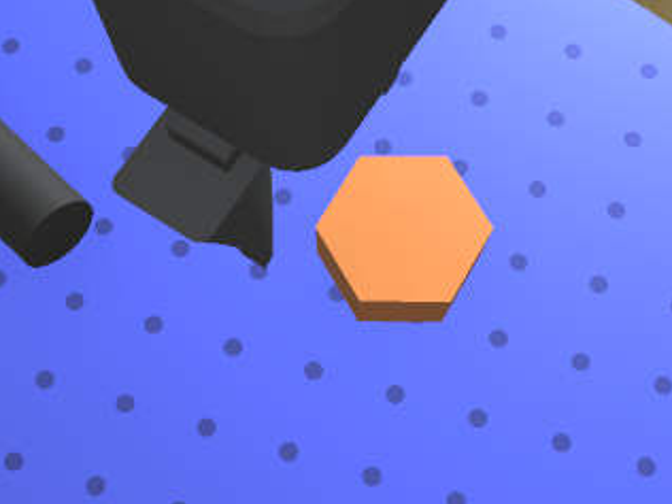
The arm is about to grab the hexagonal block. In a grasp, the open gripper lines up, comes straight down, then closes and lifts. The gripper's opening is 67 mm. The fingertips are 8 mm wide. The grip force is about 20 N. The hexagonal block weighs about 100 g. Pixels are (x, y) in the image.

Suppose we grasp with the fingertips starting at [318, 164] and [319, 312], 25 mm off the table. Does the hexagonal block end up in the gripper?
No
